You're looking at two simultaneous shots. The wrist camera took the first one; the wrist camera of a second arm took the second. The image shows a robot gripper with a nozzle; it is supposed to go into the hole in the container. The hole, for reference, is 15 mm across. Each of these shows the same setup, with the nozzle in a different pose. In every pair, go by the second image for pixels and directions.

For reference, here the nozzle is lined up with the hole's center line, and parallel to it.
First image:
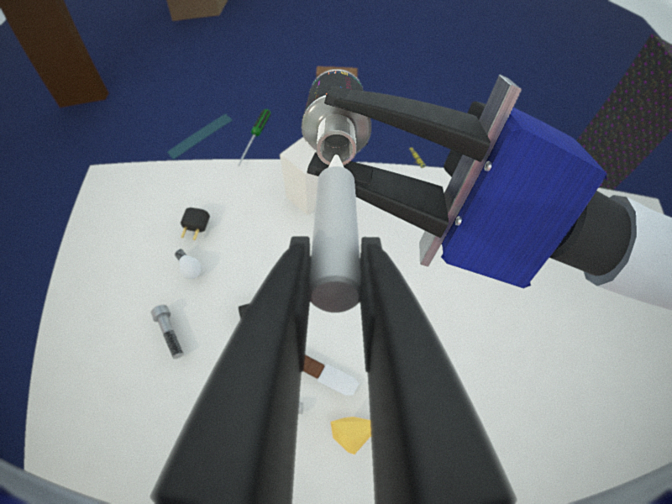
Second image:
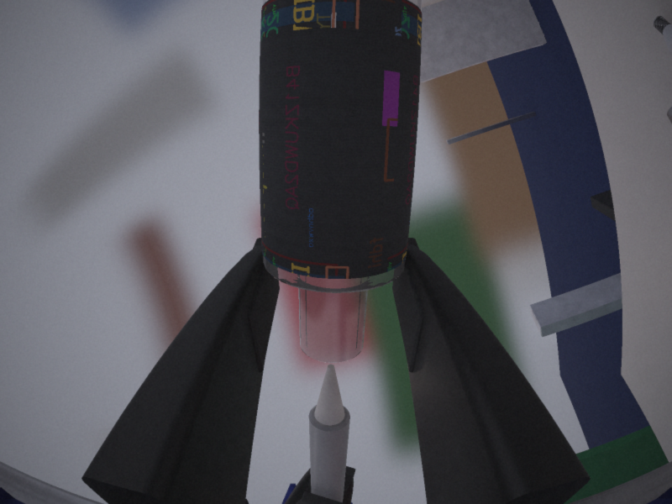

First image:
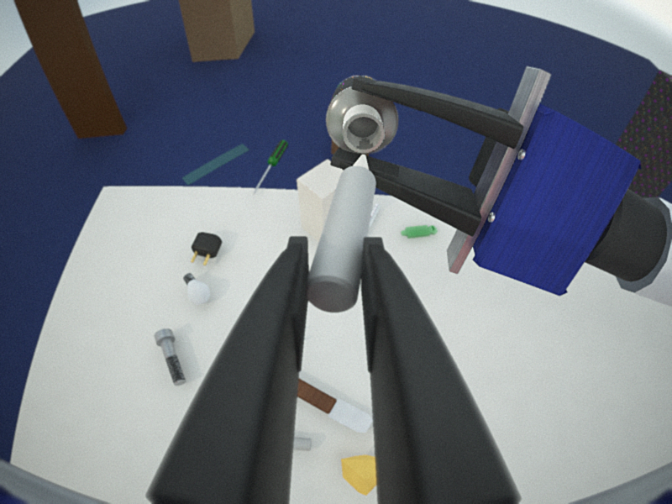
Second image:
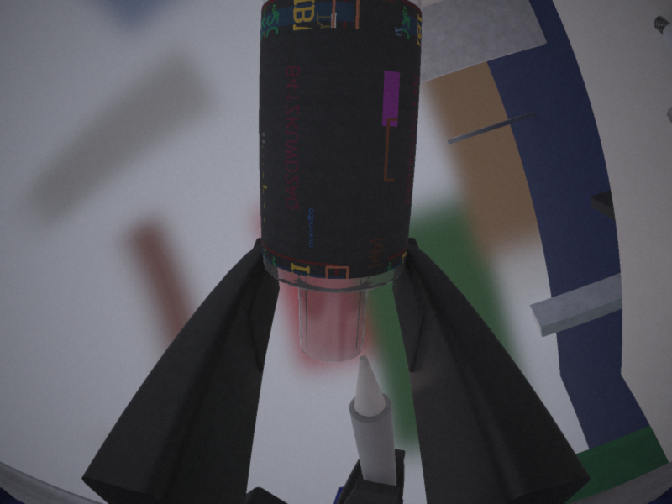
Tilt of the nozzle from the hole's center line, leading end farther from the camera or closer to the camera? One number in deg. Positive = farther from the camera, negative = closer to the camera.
-5
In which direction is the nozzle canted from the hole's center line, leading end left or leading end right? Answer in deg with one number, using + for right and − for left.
-10
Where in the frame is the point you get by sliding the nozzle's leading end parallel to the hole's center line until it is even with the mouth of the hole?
[364, 349]

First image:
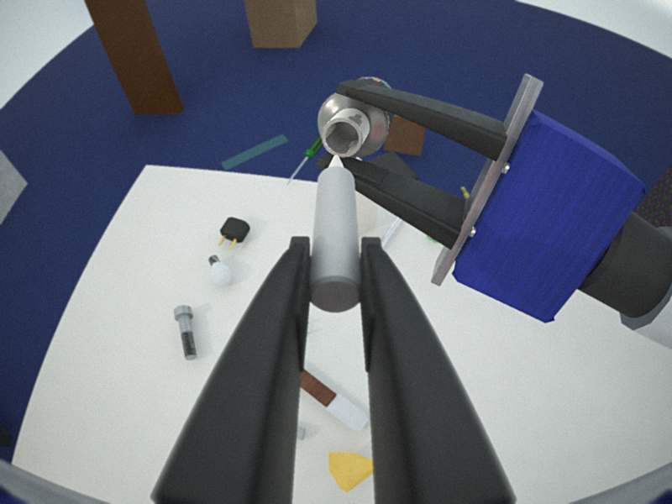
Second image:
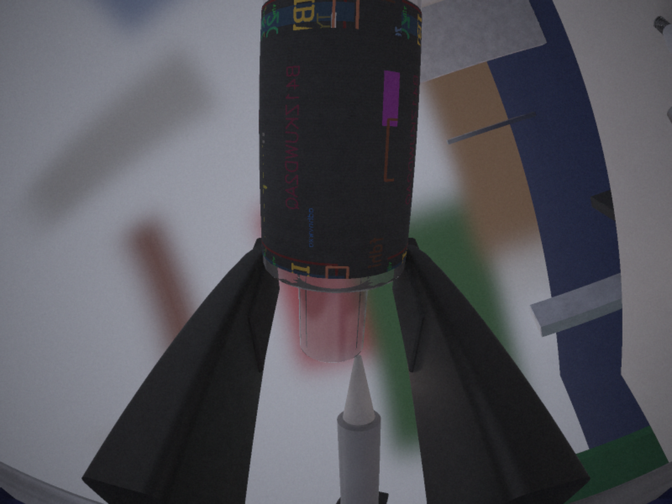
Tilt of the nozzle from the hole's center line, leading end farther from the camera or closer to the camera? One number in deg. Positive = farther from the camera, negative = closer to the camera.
13
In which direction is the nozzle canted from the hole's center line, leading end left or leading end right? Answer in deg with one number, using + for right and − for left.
-4
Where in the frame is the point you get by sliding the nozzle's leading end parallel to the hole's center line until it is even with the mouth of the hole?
[358, 345]

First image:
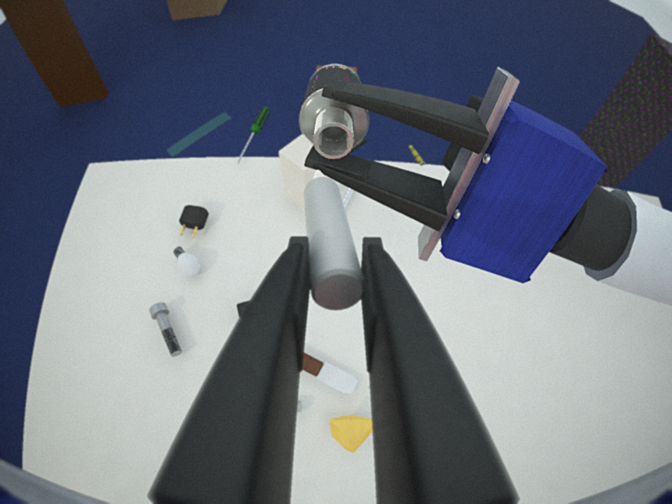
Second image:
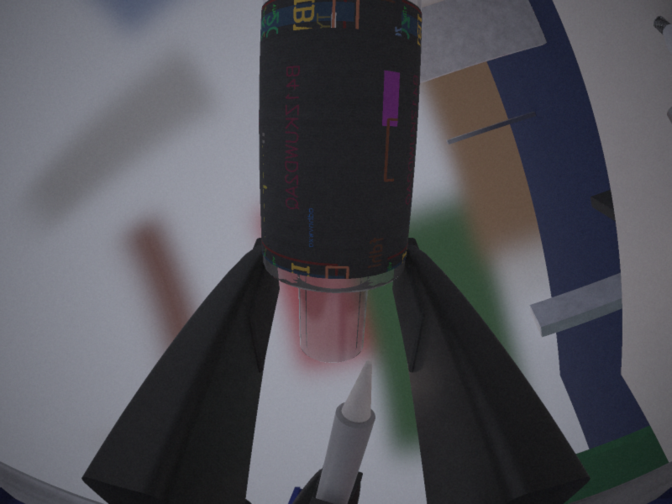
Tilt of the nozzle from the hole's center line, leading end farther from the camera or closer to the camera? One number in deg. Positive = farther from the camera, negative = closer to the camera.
5
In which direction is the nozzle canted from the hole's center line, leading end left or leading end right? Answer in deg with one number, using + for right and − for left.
7
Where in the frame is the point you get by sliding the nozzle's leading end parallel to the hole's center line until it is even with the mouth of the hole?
[371, 336]

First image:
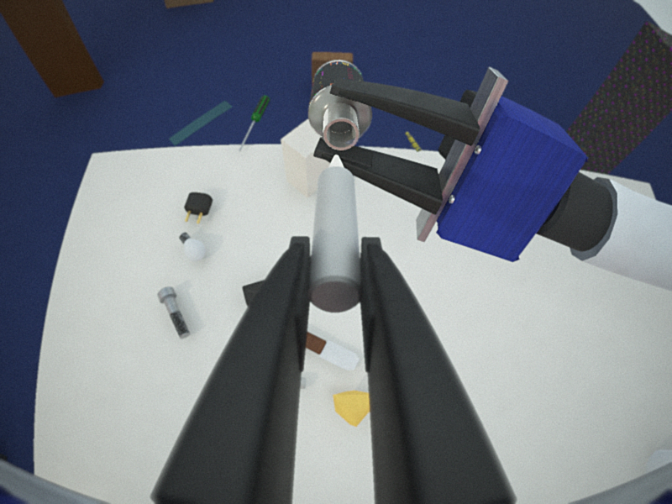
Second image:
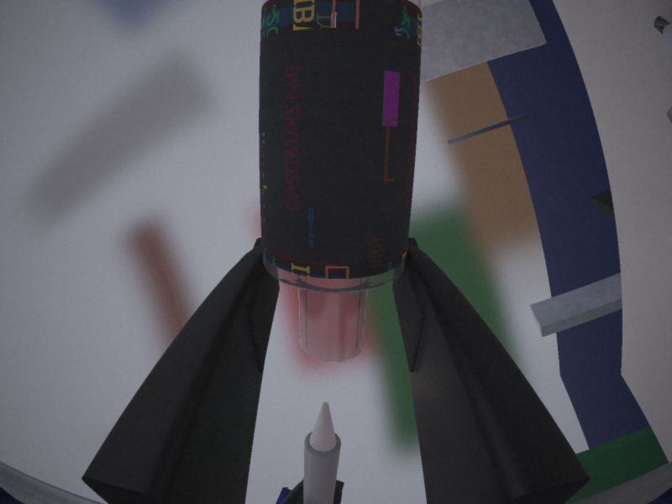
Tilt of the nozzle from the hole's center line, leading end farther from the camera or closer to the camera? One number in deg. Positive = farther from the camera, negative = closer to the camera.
-1
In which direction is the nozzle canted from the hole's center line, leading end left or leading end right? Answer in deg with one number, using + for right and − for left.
2
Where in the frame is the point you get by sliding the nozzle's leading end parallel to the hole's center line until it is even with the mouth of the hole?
[327, 337]
